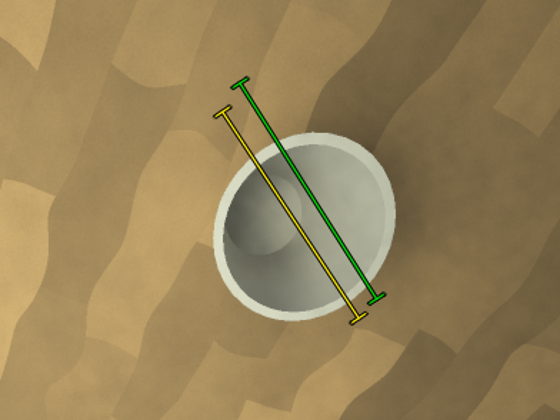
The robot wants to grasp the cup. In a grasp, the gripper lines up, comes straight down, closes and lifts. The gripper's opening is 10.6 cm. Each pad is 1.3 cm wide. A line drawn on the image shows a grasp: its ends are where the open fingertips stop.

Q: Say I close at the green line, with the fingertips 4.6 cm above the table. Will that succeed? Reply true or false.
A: true
